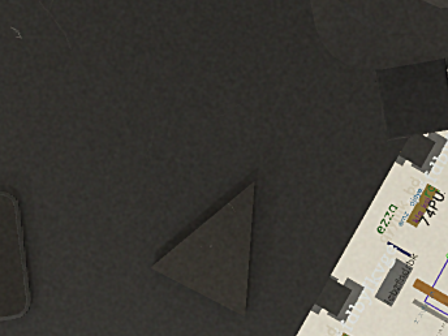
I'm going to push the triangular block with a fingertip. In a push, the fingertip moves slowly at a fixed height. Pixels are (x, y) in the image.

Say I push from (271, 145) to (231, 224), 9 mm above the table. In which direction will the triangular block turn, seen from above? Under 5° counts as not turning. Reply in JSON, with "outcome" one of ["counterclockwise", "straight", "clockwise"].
{"outcome": "straight"}
